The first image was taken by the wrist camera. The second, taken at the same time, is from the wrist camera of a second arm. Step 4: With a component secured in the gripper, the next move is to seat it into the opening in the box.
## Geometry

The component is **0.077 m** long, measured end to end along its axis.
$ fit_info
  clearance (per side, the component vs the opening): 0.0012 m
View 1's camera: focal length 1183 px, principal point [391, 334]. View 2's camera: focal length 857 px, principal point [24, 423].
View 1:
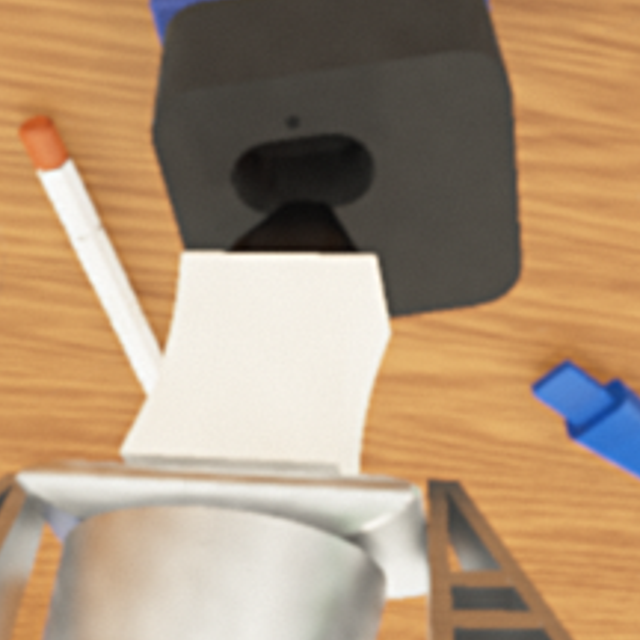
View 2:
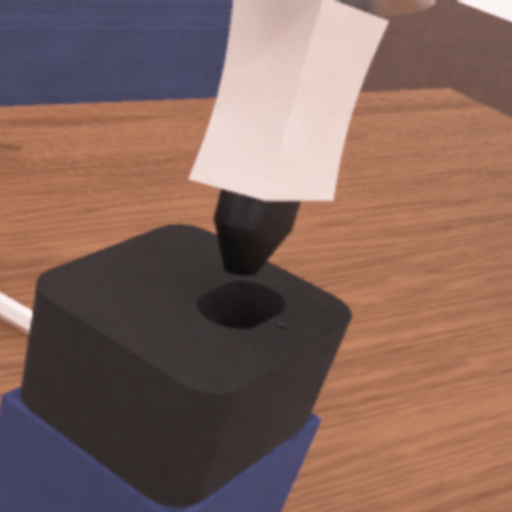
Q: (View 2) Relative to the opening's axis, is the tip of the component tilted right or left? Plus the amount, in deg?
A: Right, 2°
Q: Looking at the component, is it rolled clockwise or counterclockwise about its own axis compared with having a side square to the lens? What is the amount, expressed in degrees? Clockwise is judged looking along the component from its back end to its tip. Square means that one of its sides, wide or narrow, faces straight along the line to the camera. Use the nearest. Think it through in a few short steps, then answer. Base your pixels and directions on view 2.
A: Across its tip, its midline runs from [230, 268] to [250, 275]
Square to the camera, that would run from [228, 269] to [251, 274]
So it's rolled about 28° clockwise
Answer: Clockwise, 28°
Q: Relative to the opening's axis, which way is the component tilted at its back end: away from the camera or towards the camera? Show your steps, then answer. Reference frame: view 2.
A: If it were straight, the component would be seen about 64° from end-on
It's seen about 79° from end-on
Its back end leans 79 - 64 = 15° away from the camera, so its tip points towards the camera
Answer: Away
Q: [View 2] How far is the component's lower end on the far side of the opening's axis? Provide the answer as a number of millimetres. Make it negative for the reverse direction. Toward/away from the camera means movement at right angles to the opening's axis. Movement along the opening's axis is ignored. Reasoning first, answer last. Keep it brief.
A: View 2: tip at [240, 272], opening at [241, 304]
View 1: tip at [307, 211], opening at [303, 175]
Let g be the gap along the axis, d the offset away from view 2's camera, and s the offset to the right in view 2
s ≈ -2.3 mm
In view 2 it looks 6.1 mm out along the axis: 0.88 g + 0.47 d = 6.1
In view 1 it looks 0.4 mm across the axis (right is positive): -0.83 d - 0.56 s = 0.4
Solving: g = 6.4 mm, d = 1.1 mm
Answer: +1.1
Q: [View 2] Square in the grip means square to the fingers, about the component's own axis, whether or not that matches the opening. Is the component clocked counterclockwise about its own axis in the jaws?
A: Yes
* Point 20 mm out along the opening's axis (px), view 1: [306, 253]
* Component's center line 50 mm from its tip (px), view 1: [242, 491]
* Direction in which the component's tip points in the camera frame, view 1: [0.13, -0.78, 0.61]
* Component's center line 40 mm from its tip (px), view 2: [297, 64]
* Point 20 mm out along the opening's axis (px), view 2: [270, 216]
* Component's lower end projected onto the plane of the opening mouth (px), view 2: [231, 298]
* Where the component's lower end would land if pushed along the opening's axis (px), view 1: [306, 188]
